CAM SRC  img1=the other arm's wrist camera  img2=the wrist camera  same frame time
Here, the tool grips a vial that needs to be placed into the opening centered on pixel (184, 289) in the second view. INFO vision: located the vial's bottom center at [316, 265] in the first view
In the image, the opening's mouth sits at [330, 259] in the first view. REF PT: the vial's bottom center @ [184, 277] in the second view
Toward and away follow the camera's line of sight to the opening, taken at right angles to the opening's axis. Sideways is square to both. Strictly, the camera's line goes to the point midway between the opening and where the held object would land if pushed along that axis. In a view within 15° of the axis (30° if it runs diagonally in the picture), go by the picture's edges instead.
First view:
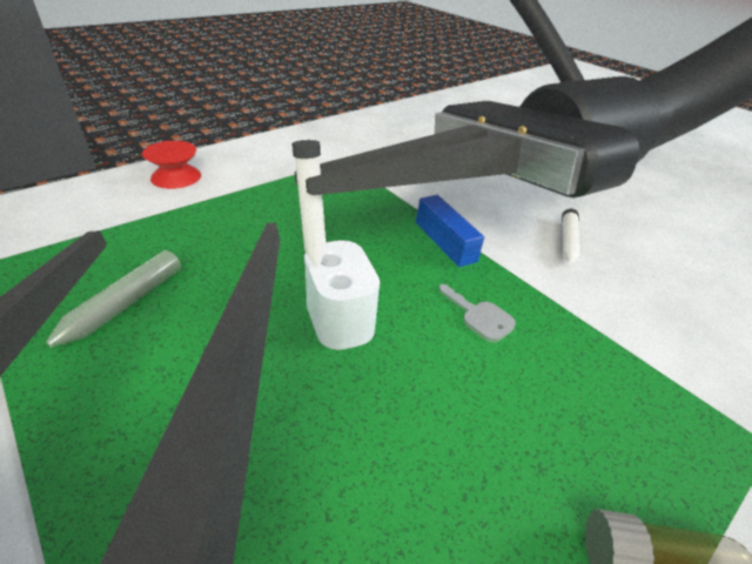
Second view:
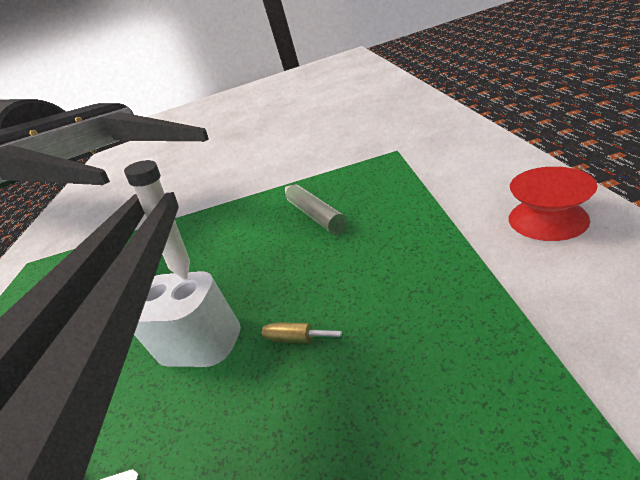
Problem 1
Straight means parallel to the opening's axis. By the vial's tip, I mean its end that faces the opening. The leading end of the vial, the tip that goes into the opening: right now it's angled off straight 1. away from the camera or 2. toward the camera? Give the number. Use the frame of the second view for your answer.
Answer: 1

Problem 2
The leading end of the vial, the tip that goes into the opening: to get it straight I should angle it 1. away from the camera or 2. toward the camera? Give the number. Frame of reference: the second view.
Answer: 2

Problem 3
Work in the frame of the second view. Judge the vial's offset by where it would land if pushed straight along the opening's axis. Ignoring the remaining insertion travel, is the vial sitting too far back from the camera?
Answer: Yes.

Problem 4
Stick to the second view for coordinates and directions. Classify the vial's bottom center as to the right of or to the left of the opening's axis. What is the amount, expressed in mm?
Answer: 3.5 mm right

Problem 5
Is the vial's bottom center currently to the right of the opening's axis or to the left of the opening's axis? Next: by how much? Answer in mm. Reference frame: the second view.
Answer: 3.5 mm right
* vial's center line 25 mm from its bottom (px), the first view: [313, 223]
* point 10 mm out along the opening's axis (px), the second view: [175, 275]
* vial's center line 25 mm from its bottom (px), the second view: [170, 241]
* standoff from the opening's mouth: 0.4 mm
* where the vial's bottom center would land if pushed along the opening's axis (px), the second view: [185, 278]
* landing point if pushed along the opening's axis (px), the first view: [316, 266]

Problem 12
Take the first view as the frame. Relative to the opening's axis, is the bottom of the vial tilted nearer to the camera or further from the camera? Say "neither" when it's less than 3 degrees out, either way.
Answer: nearer
